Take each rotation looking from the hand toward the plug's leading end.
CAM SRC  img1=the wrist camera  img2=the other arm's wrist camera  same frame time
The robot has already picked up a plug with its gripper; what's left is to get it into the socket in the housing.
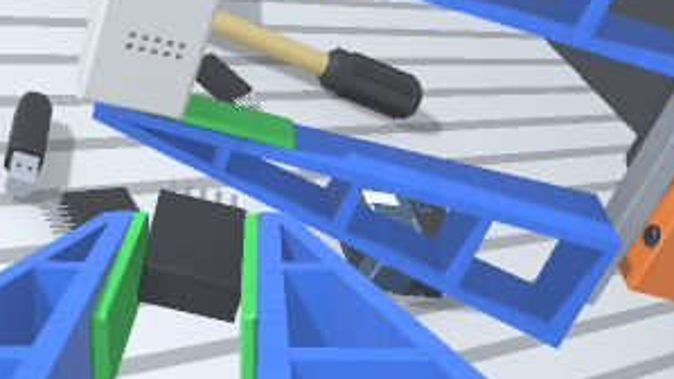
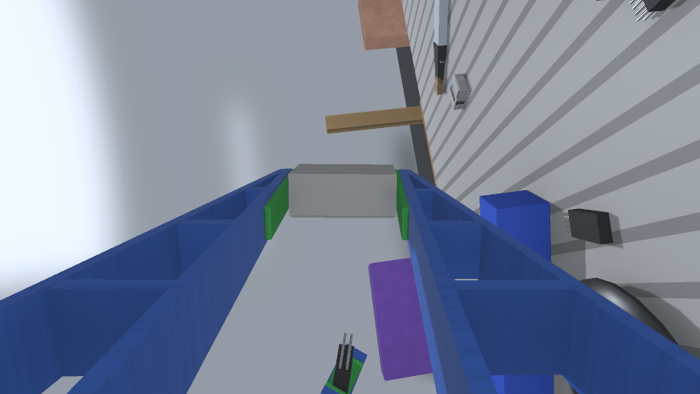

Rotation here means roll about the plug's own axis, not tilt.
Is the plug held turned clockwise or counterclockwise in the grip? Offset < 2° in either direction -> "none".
clockwise
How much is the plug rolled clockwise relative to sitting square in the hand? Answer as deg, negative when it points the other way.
15
